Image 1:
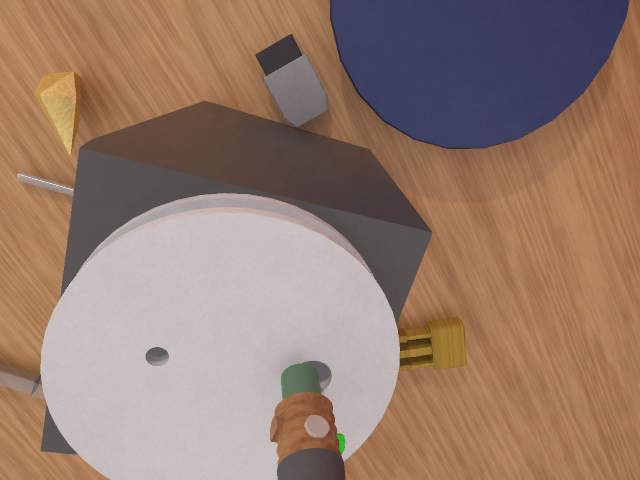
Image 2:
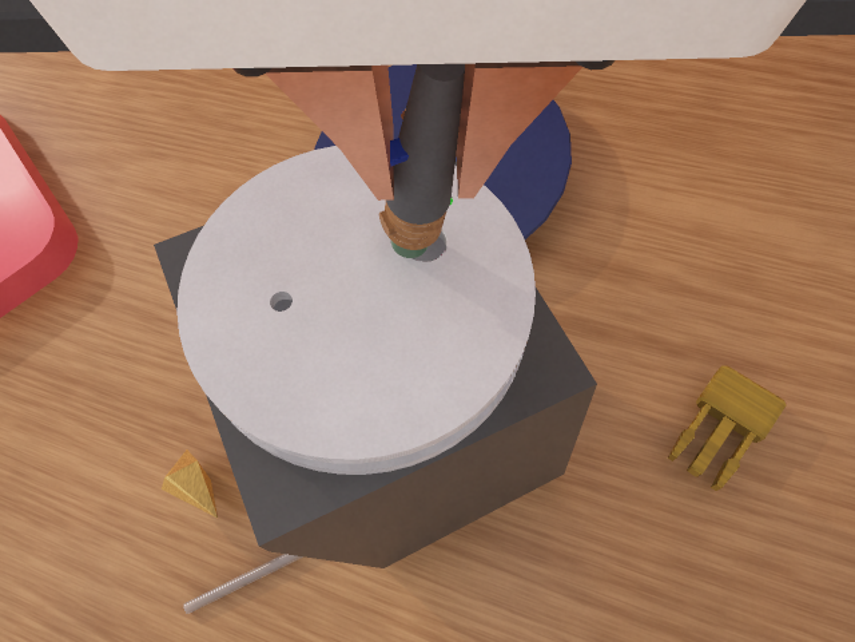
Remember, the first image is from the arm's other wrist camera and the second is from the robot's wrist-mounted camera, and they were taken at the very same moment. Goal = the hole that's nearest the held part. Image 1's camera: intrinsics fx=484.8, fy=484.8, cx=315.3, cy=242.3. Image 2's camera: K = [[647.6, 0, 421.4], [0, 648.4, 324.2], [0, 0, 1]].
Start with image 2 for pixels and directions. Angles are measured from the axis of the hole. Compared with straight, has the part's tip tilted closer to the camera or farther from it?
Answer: Farther from the camera.
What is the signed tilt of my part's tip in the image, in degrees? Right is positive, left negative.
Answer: -6°
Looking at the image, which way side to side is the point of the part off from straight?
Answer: Left
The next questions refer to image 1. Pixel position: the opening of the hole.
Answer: (311, 379)
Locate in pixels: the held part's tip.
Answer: (299, 375)
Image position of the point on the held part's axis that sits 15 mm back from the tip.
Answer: (306, 434)
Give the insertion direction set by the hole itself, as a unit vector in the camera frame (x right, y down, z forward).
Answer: [-0.15, -0.38, 0.91]
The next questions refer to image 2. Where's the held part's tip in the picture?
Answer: (409, 241)
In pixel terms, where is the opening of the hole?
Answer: (425, 242)
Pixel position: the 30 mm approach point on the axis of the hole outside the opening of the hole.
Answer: (423, 151)
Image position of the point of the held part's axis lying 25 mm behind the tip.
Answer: (419, 186)
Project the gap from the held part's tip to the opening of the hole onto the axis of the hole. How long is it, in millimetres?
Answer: 0.9 mm
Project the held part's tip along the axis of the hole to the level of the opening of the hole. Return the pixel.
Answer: (409, 243)
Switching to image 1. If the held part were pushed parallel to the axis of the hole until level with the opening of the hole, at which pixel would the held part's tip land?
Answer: (299, 373)
